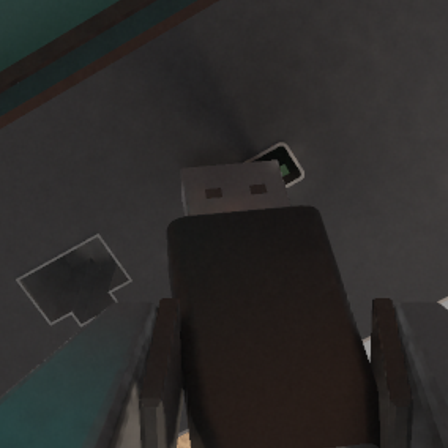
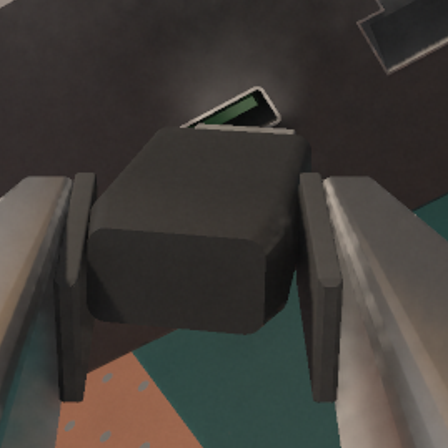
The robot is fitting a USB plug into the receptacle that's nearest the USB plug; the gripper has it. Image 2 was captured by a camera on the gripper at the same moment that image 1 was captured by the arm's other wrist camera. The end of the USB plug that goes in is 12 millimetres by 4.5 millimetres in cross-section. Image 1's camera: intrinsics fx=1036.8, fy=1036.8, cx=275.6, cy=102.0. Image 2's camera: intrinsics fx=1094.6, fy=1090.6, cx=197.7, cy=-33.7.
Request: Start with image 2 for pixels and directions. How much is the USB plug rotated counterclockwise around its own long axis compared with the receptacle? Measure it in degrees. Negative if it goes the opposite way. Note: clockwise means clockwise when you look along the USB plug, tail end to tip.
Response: -31
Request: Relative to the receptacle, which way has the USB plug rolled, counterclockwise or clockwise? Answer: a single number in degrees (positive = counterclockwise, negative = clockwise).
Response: -31
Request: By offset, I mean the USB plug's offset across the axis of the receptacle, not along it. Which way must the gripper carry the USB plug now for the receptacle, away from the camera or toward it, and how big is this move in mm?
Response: Toward the camera, 2 mm.
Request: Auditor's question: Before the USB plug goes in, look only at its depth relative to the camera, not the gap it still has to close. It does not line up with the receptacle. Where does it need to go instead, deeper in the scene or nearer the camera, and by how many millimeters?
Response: Nearer the camera, 2 mm
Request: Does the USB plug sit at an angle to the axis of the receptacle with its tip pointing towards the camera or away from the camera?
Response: away
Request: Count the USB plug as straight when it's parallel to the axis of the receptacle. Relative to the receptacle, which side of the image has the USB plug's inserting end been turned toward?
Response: Right
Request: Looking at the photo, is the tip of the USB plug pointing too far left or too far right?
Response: It's pointing too far right.
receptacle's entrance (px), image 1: (250, 183)
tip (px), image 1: (229, 177)
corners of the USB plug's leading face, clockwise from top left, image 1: (180, 167), (277, 158), (277, 187), (181, 196)
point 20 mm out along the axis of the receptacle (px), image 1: (245, 258)
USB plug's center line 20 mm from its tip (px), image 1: (254, 289)
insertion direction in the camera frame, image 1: [0.00, -0.33, 0.94]
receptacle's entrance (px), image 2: (224, 127)
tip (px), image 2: (245, 144)
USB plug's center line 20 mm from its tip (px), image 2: (220, 192)
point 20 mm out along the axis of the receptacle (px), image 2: (229, 216)
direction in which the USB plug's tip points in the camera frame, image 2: [0.17, -0.09, 0.98]
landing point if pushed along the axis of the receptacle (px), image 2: (245, 137)
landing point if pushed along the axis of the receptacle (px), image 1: (230, 172)
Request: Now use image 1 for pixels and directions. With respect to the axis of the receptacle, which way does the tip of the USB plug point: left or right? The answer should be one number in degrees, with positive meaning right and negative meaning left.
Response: -11
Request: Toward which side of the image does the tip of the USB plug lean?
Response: Left
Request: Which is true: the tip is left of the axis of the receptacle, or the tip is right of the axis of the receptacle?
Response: left
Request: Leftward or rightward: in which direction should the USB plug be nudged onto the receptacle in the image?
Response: Rightward
